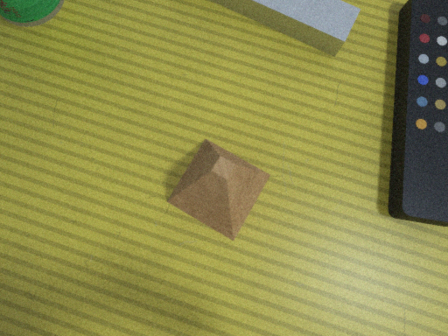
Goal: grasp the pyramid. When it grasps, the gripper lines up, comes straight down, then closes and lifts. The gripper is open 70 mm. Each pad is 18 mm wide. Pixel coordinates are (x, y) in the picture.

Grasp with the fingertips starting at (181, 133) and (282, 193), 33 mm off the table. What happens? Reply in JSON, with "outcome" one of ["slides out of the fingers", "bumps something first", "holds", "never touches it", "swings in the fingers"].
{"outcome": "holds"}
